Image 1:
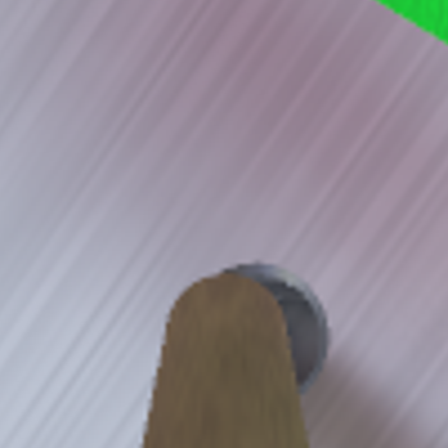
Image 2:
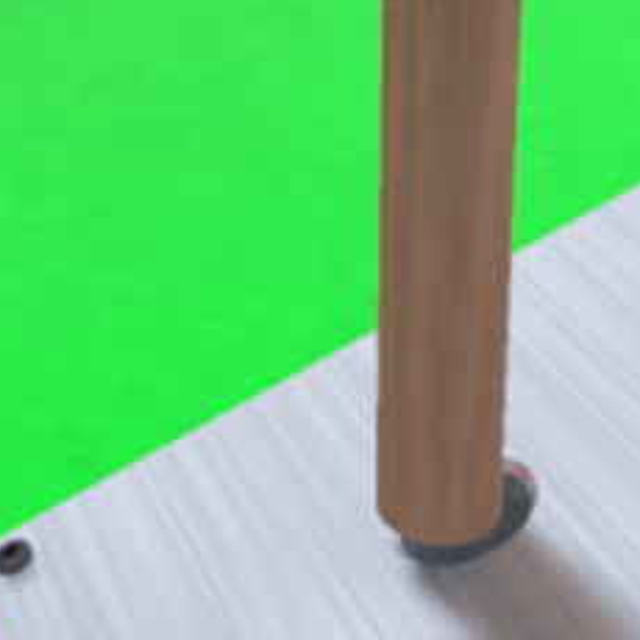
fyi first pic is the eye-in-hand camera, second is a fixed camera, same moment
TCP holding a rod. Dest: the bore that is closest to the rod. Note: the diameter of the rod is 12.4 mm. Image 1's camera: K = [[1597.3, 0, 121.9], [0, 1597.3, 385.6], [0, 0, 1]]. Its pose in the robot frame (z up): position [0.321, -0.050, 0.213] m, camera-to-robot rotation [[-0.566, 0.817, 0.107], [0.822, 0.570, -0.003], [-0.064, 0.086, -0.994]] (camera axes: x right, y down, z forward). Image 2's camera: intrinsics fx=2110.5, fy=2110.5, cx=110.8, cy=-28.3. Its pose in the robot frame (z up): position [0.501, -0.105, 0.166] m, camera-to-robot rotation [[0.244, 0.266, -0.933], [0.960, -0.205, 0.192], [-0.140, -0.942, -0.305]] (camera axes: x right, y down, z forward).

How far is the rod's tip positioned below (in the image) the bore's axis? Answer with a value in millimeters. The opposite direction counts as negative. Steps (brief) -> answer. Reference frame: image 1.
Tip at (225, 332), bore at (252, 339)
Gap along the axis ≈ 2.4 mm
Pushed straight in, it lands at (231, 335)
Its miss has a component of 4.3 px toward the top of the picture
Scale that way ≈ 9.52 px/mm
Offset = 4.3 / 9.52 = 0.5 mm
=> -0.5

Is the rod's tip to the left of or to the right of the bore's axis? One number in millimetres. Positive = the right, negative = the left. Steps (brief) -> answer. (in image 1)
Tip at (225, 332), bore at (252, 339)
Gap along the axis ≈ 2.4 mm
Pushed straight in, it lands at (231, 335)
Its miss has a component of 21.4 px to the left
Scale that way ≈ 9.37 px/mm
Offset = 21.4 / 9.37 = 2.3 mm
=> -2.3

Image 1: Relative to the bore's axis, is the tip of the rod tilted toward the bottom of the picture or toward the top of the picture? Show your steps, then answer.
Tip at (225, 332)
30 mm back along its center line: (225, 399)
If it were straight, that would be at (144, 294)
The difference has a component of 104.9 px toward the bottom of the picture
At about 11.68 px/mm, that's 104.9 / 11.68 = 9.0 mm
Its tail end leans asin(9.0 / 30) = 17° that way, so its tip points toward the top of the picture
=> Up

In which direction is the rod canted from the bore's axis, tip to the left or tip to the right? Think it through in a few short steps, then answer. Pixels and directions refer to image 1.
Tip at (225, 332)
30 mm back along its center line: (225, 399)
If it were straight, that would be at (144, 294)
The difference has a component of 74.1 px to the right
At about 11.37 px/mm, that's 74.1 / 11.37 = 6.5 mm
Its tail end leans asin(6.5 / 30) = 13° that way, so its tip points to the left
=> Left
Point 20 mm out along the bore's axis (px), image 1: (206, 316)
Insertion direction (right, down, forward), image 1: [0.29, 0.08, 0.95]
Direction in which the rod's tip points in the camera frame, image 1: [0.06, -0.22, 0.97]
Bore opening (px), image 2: (461, 508)
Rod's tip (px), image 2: (438, 505)
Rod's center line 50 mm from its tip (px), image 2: (450, 47)
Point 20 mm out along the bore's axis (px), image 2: (389, 351)
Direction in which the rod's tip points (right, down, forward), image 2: [0.04, 0.92, 0.39]
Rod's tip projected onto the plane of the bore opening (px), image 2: (446, 524)

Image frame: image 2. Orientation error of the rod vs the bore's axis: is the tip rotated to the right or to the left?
Left

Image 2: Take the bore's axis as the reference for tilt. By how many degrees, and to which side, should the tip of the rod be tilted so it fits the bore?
21° to the right
